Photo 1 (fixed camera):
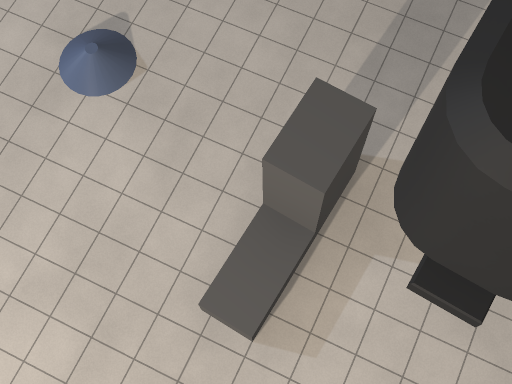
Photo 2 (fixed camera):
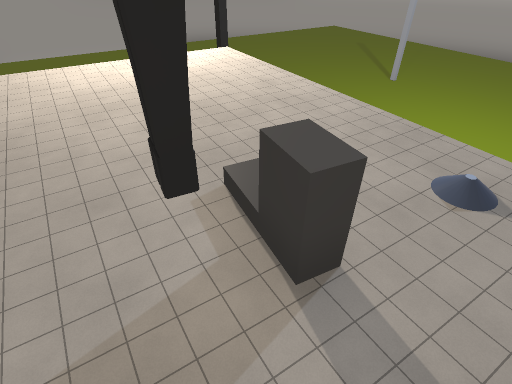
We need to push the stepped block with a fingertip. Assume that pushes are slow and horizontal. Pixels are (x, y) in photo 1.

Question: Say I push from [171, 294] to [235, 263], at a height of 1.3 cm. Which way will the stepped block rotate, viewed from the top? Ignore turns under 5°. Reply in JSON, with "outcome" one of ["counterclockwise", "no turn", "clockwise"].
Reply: {"outcome": "counterclockwise"}
